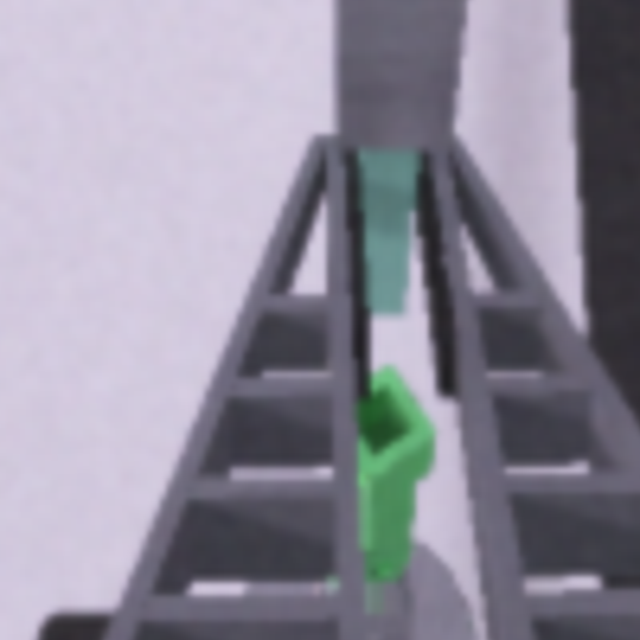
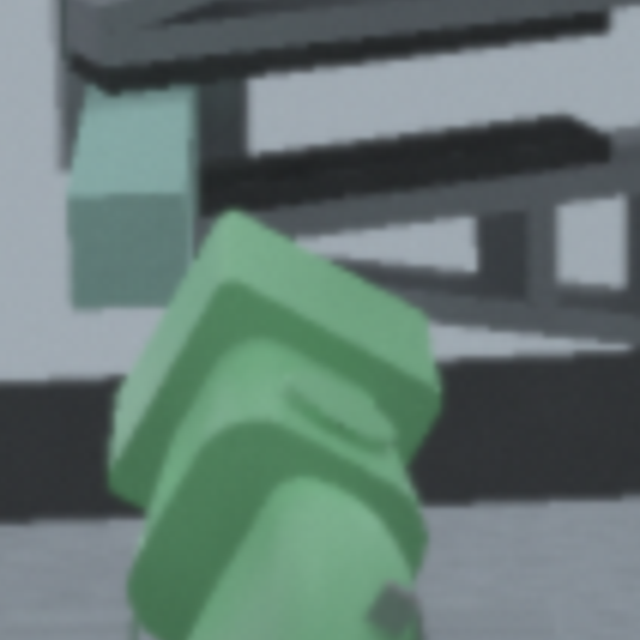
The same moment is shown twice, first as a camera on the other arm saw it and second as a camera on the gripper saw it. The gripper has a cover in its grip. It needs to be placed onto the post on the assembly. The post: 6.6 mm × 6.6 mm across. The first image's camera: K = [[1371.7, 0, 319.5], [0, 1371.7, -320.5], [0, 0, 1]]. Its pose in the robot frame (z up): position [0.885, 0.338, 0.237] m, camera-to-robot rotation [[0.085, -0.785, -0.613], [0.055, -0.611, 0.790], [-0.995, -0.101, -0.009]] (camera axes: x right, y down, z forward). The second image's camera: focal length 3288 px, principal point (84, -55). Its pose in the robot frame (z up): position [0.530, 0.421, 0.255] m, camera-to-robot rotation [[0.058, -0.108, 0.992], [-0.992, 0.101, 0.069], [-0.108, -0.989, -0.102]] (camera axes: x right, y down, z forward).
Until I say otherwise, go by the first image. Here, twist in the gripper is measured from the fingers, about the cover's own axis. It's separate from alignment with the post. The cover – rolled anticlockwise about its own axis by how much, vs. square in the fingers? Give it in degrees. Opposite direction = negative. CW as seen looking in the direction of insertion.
-31

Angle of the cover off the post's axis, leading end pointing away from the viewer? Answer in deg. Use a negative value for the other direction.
0

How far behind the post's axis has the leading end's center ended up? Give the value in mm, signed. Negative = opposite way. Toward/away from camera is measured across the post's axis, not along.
-7.8

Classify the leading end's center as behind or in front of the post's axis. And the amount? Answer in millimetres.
In front, 7.8 mm

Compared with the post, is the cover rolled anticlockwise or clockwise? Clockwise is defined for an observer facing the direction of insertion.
Clockwise
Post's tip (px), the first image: (379, 292)
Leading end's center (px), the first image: (380, 419)
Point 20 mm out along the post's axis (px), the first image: (375, 365)
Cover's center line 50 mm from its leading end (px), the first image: (371, 563)
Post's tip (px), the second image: (127, 251)
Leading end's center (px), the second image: (272, 360)
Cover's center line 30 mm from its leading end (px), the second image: (277, 591)
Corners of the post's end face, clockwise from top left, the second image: (65, 195), (184, 192), (189, 306), (71, 310)
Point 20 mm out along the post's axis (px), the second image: (113, 365)
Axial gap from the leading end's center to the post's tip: 19.1 mm
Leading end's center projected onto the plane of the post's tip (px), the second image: (269, 251)
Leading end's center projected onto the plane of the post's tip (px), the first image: (384, 351)
